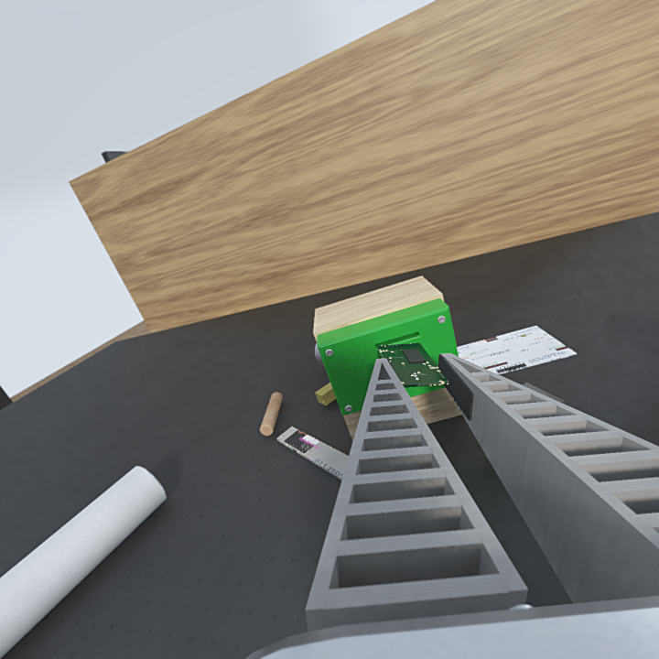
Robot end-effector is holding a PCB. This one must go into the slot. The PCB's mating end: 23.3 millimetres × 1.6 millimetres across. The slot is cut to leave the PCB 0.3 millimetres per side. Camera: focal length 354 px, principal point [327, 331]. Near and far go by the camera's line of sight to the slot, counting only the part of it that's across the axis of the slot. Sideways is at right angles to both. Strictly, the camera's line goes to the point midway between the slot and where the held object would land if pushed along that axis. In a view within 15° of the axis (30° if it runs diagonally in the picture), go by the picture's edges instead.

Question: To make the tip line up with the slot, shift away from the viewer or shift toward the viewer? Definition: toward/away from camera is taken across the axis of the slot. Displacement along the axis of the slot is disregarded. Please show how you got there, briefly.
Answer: Tip at [398, 345], slot at [397, 340]
Gap along the axis ≈ 1.7 mm
Pushed straight in, it lands at [397, 344]
Its miss has a component of 3.3 px away from the viewer
Scale that way ≈ 1.65 px/mm
Offset = 3.3 / 1.65 = 2.0 mm
Answer: toward
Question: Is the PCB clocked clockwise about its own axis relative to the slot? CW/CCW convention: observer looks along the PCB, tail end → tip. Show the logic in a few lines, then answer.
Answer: Across its tip, its midline runs from [377, 347] to [419, 343]
Matched to the slot, that would run from [377, 351] to [419, 339]
So it's rolled about 14° clockwise
Answer: yes
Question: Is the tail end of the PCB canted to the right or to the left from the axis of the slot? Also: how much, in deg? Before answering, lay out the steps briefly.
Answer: Tip at [398, 345]
30 mm back along its center line: [413, 370]
If it were straight, that would be at [410, 371]
The difference has a component of 2.7 px to the right
At about 2.18 px/mm, that's 2.7 / 2.18 = 1.2 mm
Its tail end leans asin(1.2 / 30) = 2° that way, so its tip points to the left
Answer: right, 2°
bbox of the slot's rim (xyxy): [375, 332, 419, 348]
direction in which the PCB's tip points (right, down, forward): [-0.05, -0.36, 0.93]
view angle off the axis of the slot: 26°
